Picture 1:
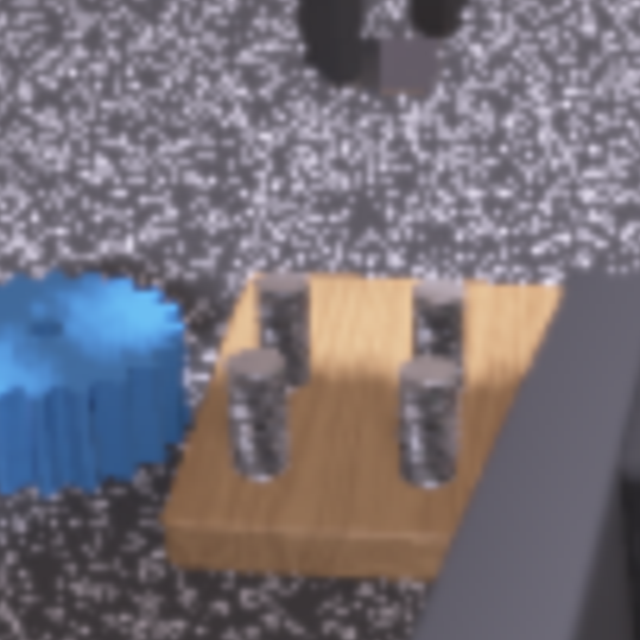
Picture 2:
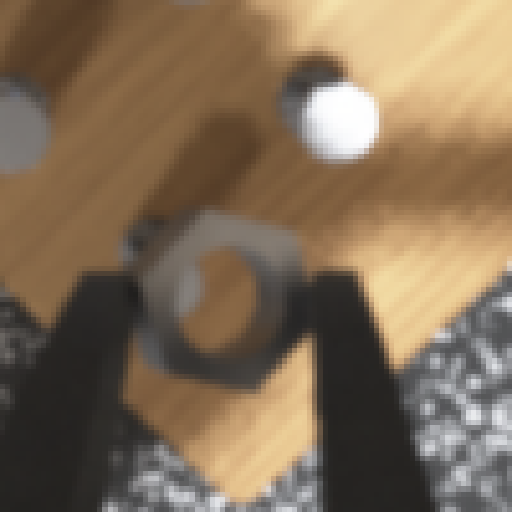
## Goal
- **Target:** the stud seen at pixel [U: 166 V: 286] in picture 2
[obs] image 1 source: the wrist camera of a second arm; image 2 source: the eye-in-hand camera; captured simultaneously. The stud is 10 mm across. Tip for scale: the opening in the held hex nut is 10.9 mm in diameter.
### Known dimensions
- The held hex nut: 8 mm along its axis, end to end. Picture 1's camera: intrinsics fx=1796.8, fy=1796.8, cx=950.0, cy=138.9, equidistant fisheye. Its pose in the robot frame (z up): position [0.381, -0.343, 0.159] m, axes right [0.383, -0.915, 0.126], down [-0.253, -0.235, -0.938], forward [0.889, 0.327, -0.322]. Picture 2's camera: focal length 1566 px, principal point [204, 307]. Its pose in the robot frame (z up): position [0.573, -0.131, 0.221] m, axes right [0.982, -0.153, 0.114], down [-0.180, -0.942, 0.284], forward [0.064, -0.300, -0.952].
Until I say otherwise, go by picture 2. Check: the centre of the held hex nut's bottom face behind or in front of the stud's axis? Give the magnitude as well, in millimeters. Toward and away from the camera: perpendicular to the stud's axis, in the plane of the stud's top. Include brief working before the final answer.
Picture 2: leading end at [205, 296], stud at [166, 286]
Picture 1: leading end at [384, 91], stud at [428, 369]
Let g be the gap along the axis, d the offset away from picture 2's camera, and s the offset to the right in picture 2
s ≈ 3.8 mm
In picture 2 it looks 2.1 mm out along the axis: 0.29 g + 0.96 d - 0.03 s = 2.1
In picture 1 it looks 41.7 mm out along the axis: 0.89 g - 0.21 d + 0.41 s = 41.7
Solving: g = 42.6 mm, d = -10.6 mm
=> in front, 10.6 mm
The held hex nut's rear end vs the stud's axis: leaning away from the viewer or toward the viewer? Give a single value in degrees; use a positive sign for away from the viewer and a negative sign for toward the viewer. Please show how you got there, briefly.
Leading end at [205, 296]
10 mm back along its center line: [236, 304]
If it were straight, that would be at [217, 325]
The difference has a component of 11.8 px toward the viewer
At about 10.08 px/mm, that's 11.8 / 10.08 = 1.2 mm
Its rear end leans asin(1.2 / 10) = 7° that way, so its leading end points away from the viewer
=> -7
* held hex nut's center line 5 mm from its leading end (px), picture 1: [386, 58]
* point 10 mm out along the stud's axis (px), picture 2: [173, 309]
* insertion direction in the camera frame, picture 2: [-0.11, -0.28, 0.95]
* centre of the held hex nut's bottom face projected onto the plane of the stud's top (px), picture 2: [166, 201]
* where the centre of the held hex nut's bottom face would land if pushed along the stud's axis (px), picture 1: [381, 345]
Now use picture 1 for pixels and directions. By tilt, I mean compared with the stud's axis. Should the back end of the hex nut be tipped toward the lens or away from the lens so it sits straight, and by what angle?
Toward the lens, 16°
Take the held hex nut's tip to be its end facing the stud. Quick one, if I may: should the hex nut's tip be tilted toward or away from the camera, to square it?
Away
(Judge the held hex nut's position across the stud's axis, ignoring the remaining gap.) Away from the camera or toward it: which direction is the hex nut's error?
Away from the camera.
